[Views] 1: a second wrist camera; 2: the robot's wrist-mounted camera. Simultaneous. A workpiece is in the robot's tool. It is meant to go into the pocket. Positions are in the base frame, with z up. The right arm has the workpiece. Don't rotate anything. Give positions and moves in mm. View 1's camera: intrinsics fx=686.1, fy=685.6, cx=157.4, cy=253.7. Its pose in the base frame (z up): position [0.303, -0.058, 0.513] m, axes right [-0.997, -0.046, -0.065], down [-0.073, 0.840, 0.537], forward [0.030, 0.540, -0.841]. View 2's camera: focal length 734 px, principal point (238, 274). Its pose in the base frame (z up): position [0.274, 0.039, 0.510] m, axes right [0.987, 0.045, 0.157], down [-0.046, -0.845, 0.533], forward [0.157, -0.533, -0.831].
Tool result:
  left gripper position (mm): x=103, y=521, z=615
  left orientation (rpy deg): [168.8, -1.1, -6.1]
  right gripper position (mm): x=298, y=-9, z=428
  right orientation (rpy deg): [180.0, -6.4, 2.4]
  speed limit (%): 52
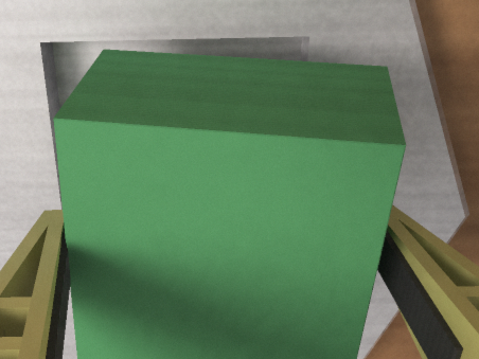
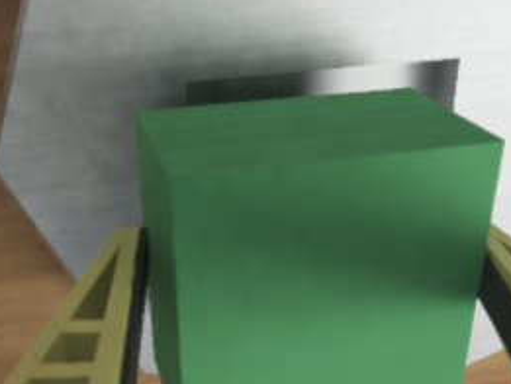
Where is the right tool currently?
x=298, y=-9, z=428
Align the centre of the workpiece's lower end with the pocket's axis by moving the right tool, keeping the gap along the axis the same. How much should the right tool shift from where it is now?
x=9, y=1, z=0
